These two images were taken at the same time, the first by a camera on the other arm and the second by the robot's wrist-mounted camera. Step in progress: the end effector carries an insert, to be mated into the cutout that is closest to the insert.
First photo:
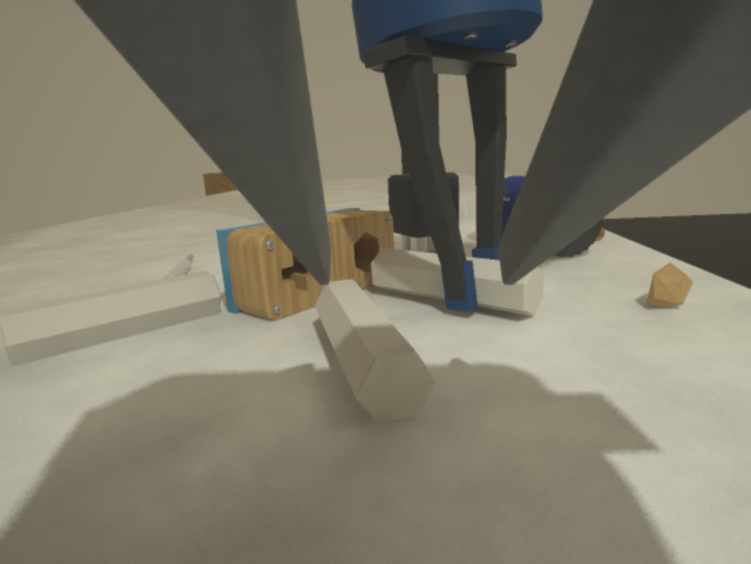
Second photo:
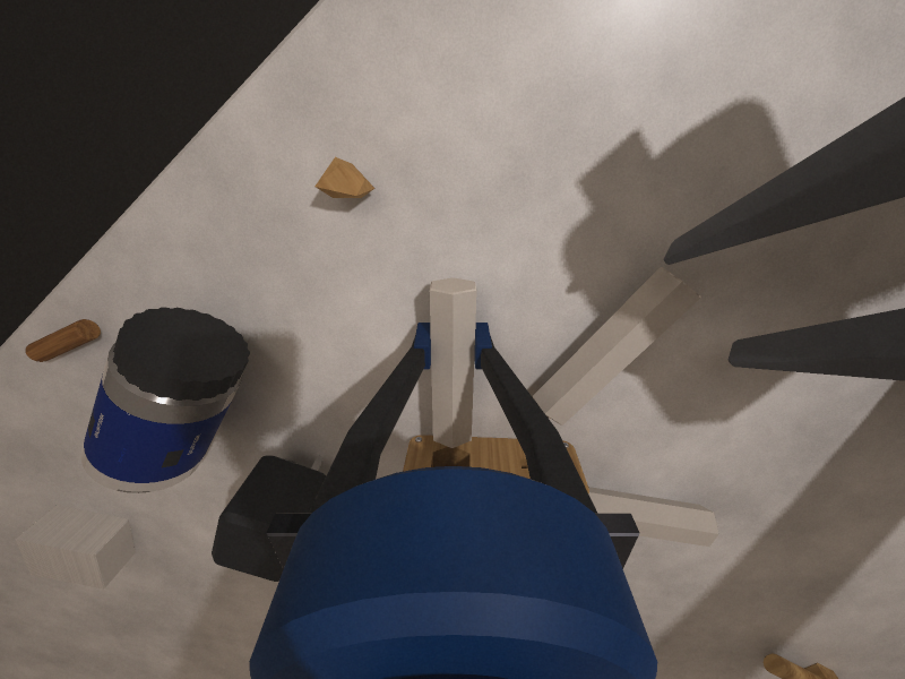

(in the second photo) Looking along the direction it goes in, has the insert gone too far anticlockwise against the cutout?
Yes

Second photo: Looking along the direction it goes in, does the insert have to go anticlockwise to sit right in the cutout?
No

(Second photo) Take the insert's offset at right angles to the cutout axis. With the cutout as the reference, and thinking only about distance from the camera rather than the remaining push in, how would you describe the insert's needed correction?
Closer to the camera

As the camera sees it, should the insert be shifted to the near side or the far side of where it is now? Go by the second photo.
the near side
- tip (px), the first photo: (383, 268)
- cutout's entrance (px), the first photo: (367, 252)
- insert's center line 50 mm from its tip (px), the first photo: (461, 280)
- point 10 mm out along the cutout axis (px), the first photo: (380, 254)
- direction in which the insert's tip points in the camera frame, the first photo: [-0.76, -0.13, 0.64]
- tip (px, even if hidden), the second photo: (452, 434)
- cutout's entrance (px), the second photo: (450, 460)
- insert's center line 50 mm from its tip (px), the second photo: (452, 355)
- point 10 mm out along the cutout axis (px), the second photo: (450, 446)
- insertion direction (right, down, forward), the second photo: [0.00, 0.90, 0.44]
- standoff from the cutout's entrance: 12.0 mm
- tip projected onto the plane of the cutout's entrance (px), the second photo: (452, 450)
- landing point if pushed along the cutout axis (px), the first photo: (367, 266)

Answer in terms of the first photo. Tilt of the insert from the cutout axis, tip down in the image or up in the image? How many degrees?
0 degrees
